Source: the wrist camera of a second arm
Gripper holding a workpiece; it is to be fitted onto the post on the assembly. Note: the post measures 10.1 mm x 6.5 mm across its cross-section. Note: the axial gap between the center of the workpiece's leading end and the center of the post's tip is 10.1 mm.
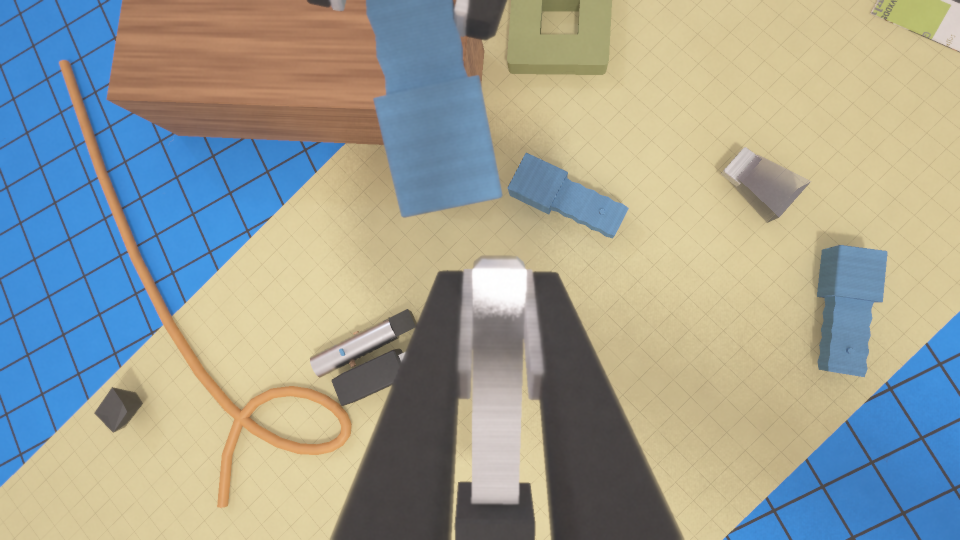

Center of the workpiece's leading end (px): [454, 203]
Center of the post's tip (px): [499, 257]
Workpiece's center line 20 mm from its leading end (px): [431, 99]
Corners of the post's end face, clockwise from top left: [481, 255], [516, 255], [517, 259], [481, 259]
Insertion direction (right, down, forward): [-0.01, 0.97, 0.25]
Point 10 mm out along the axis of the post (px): [500, 206]
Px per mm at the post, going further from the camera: 1.2
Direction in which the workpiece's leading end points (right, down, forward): [0.20, 0.96, 0.21]
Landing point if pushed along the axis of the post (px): [454, 254]
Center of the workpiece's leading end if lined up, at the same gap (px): [500, 206]
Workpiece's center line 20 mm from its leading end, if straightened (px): [453, 97]
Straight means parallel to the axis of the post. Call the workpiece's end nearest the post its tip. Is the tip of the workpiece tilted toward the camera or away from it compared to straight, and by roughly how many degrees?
Toward the camera, 1.9°
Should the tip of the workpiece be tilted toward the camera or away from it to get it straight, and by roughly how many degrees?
Away from the camera, 1.9°
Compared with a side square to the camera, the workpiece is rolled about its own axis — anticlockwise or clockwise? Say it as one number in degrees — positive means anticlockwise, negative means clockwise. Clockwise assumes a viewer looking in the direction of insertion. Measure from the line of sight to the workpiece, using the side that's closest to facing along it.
-4.7
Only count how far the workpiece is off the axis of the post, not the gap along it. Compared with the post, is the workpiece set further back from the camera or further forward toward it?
Further back
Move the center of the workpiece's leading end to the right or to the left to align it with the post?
Right
